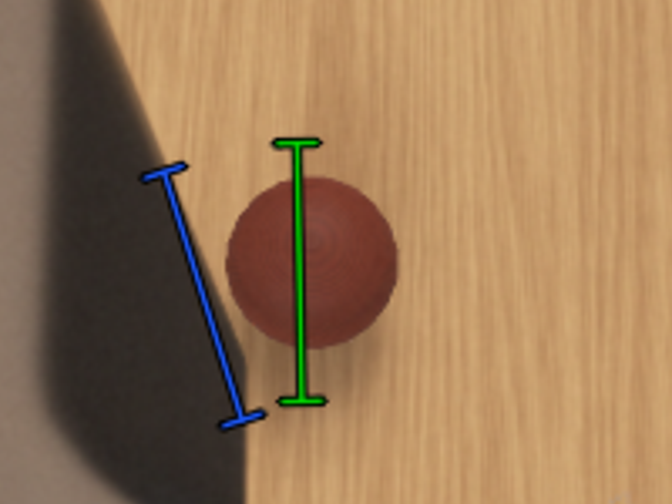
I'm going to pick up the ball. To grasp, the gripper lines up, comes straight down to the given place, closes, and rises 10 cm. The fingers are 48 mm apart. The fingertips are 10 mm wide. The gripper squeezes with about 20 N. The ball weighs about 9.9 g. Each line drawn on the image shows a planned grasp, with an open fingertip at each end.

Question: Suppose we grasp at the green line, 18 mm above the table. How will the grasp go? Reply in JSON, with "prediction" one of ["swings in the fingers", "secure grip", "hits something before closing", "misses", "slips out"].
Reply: {"prediction": "secure grip"}
